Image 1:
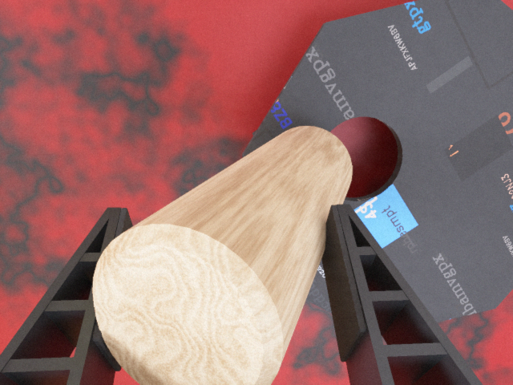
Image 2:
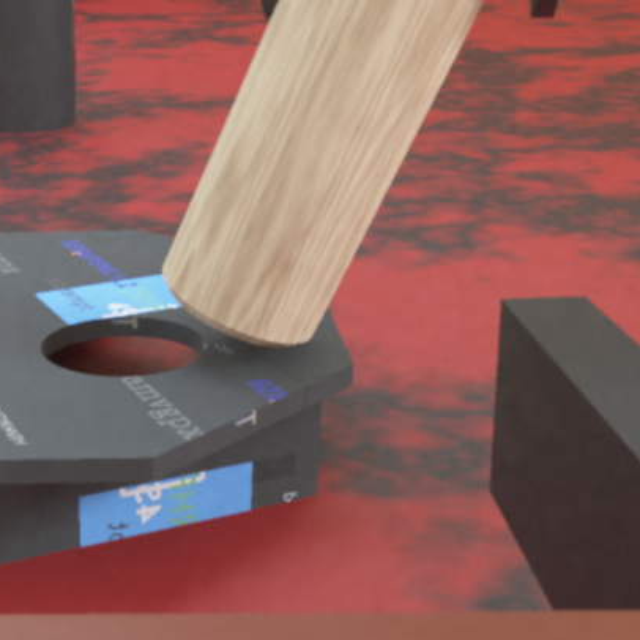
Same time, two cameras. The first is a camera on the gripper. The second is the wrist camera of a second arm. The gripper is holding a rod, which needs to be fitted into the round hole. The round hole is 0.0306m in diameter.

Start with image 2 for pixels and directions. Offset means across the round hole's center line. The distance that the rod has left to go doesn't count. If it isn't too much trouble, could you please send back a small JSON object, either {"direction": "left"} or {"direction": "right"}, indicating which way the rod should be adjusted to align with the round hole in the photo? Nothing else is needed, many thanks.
{"direction": "left"}
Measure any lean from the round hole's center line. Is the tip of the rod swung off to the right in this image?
No.
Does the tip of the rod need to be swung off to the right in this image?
Yes.
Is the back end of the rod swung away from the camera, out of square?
No
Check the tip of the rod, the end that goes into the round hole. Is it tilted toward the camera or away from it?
Away from it
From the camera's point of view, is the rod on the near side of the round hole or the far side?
The near side.
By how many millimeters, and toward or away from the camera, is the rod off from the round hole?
2.9 mm toward the camera.
